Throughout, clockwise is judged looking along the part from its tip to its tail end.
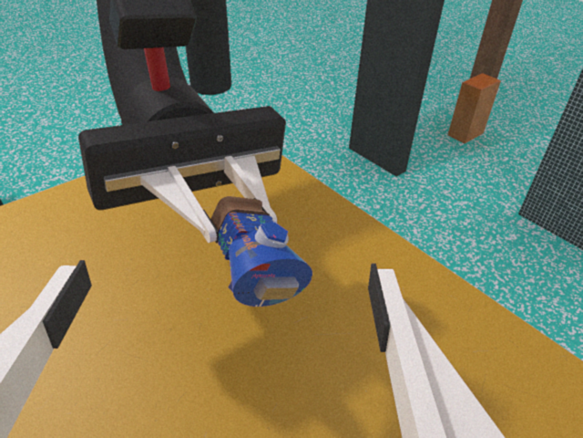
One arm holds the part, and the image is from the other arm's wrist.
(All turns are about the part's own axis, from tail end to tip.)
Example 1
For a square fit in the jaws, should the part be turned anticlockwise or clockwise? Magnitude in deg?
19° anticlockwise
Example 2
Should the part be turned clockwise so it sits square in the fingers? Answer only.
no
